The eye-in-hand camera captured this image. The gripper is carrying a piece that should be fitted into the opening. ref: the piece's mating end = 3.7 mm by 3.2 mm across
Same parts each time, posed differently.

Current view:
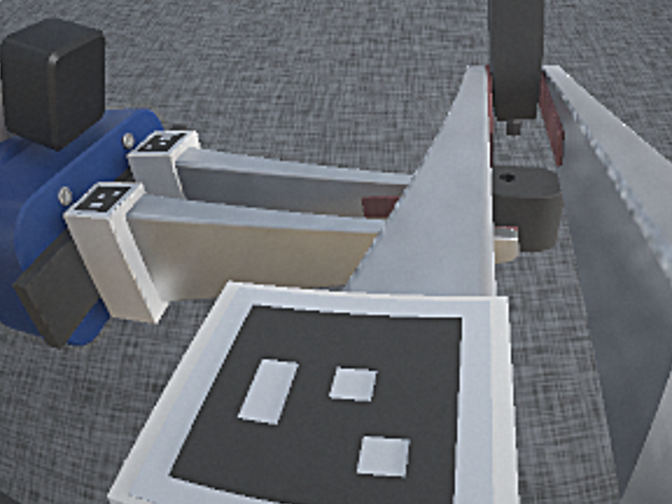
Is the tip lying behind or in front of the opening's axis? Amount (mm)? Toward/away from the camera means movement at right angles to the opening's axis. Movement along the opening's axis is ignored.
0.0 mm
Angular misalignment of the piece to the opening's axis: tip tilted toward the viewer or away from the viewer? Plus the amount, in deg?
1° toward
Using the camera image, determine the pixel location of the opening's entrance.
[507, 177]
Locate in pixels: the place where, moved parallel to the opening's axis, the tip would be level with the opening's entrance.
[508, 177]
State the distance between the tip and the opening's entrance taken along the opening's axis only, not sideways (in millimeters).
11.7

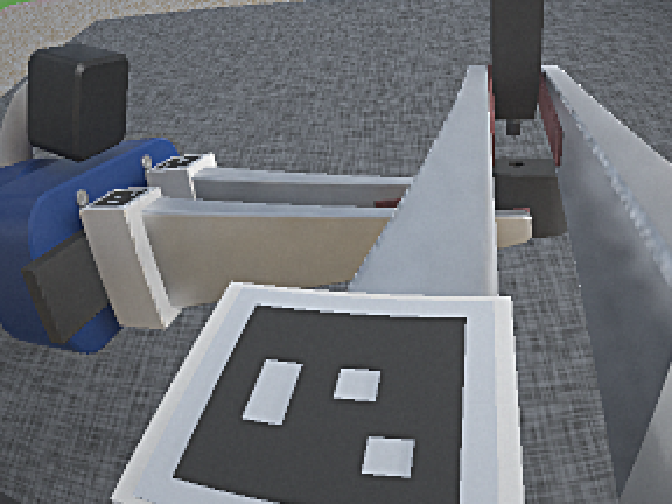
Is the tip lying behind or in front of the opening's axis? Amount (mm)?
6.0 mm in front
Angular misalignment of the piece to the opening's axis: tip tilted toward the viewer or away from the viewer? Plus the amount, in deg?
9° away
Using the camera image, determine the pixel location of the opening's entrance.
[516, 164]
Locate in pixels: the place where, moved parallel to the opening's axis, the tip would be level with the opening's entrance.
[512, 171]
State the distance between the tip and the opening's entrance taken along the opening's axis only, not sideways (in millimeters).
9.3
